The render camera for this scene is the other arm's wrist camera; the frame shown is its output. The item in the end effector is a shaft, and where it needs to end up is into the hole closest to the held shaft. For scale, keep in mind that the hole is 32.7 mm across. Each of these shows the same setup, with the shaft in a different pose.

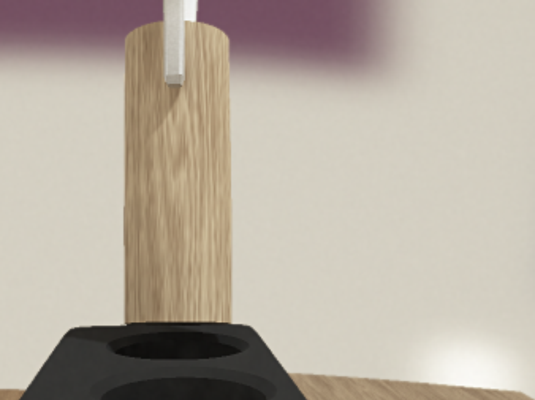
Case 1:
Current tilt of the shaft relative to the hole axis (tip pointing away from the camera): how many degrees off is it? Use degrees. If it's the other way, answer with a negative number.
-12

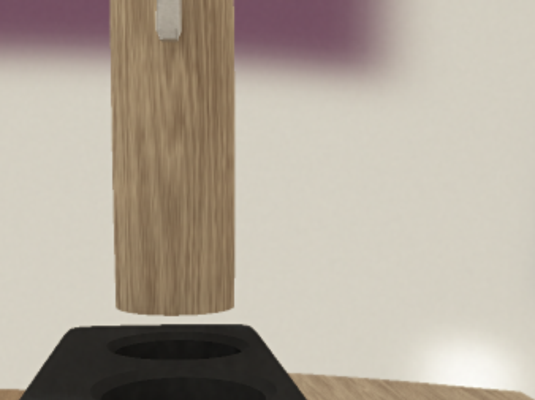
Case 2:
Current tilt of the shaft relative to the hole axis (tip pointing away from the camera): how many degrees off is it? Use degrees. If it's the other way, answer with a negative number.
1

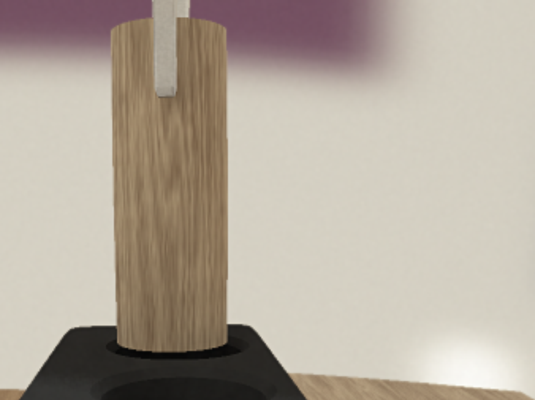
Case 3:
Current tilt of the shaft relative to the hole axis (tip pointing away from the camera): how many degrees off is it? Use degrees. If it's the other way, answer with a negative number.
0

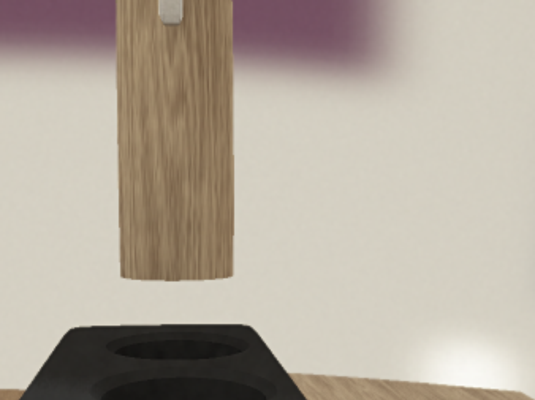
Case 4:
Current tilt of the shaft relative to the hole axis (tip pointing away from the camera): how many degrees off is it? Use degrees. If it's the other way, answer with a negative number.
0

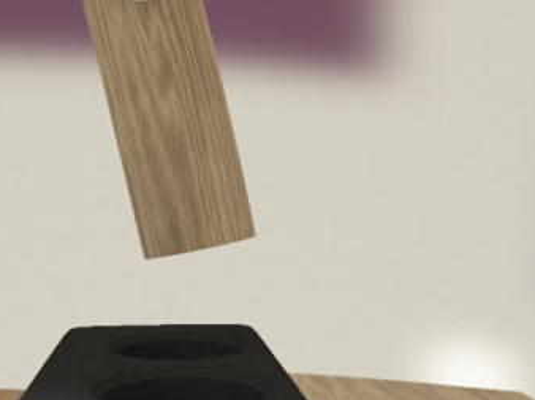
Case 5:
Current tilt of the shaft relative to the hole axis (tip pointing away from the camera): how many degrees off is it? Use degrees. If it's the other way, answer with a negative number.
0

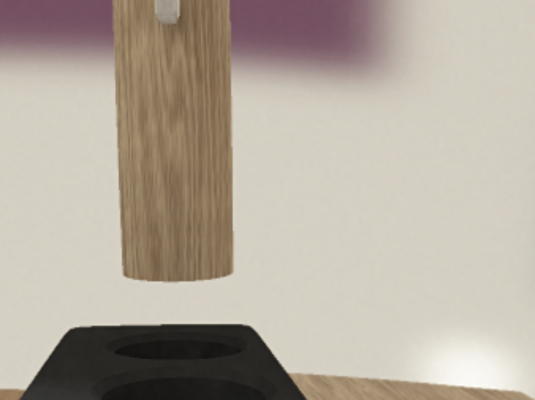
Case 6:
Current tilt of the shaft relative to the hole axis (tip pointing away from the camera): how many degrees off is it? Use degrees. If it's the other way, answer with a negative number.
4
